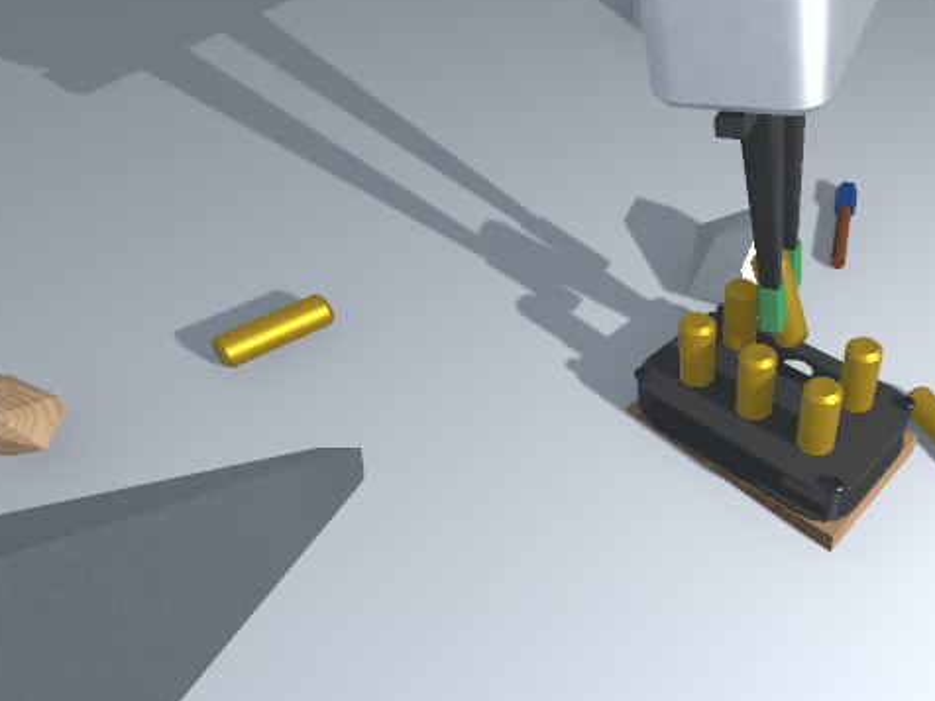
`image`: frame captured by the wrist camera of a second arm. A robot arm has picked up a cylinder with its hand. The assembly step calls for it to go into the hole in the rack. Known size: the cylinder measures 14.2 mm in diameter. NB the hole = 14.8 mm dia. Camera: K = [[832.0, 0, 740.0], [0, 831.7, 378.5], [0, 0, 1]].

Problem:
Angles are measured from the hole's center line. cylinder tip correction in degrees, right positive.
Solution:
-15

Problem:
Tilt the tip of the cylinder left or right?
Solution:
Left

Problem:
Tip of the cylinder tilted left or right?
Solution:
Right

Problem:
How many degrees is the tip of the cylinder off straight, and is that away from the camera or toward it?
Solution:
9°, away from the camera

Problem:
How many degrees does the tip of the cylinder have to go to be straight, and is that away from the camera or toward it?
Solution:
9°, toward the camera

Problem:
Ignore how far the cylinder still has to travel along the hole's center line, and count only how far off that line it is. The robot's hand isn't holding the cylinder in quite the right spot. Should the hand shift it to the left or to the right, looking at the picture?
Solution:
It should shift it to the right.

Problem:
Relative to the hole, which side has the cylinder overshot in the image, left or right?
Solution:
Left

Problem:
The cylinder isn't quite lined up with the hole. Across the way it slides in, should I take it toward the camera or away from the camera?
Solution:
toward
